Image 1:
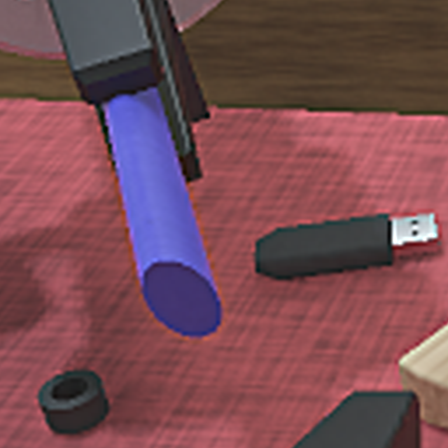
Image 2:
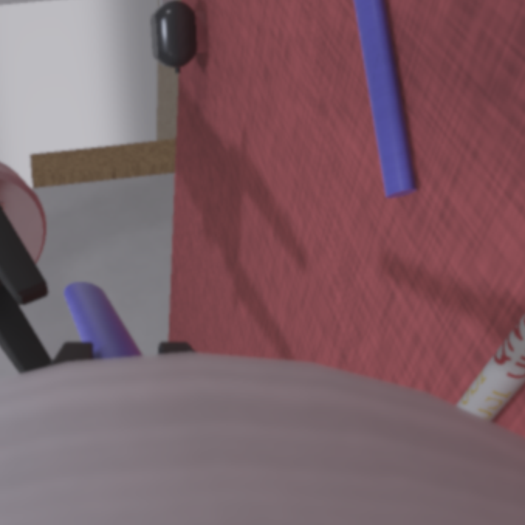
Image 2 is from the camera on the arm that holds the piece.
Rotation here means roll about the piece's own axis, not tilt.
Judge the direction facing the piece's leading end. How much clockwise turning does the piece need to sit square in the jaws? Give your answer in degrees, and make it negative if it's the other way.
17
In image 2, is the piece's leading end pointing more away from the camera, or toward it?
Away
